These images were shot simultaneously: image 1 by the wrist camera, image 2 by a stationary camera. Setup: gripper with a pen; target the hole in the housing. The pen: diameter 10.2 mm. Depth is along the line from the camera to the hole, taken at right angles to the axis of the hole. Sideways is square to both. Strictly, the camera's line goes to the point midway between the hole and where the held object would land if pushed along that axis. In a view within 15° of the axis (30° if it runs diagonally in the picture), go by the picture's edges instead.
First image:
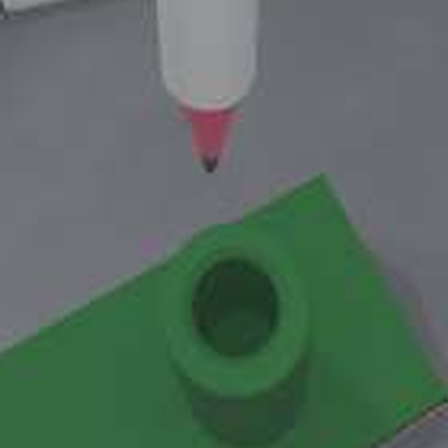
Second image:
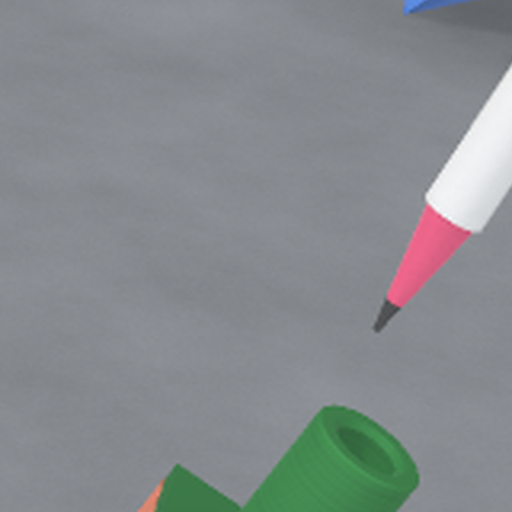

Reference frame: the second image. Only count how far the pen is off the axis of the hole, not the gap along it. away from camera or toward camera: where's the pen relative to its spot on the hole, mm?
away from camera, 0.9 mm
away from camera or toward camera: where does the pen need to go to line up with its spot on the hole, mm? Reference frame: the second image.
toward camera, 0.9 mm
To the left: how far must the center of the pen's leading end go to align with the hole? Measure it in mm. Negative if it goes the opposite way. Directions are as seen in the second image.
-10.7
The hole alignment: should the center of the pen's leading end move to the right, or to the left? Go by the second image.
Right
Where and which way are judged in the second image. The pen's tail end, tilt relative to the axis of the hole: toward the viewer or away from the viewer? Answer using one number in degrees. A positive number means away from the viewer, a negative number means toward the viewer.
+5
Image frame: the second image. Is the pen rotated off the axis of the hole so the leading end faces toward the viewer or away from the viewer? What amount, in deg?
5 degrees toward
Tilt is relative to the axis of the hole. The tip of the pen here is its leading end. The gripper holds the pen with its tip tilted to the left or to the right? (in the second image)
The tip is tilted to the right.
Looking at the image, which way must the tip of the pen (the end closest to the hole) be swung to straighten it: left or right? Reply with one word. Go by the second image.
left
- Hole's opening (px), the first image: (235, 303)
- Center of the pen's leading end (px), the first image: (210, 170)
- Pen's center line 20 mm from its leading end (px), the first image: (208, 81)
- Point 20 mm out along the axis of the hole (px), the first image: (227, 251)
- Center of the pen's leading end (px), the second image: (375, 330)
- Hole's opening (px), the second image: (369, 446)
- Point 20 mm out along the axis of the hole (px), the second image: (443, 354)
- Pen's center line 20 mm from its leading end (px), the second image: (443, 228)
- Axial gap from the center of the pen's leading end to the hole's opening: 15.8 mm
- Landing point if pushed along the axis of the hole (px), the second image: (318, 402)
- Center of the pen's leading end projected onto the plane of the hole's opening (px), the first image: (217, 216)
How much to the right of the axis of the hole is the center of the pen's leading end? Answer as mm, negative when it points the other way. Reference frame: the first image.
-0.6
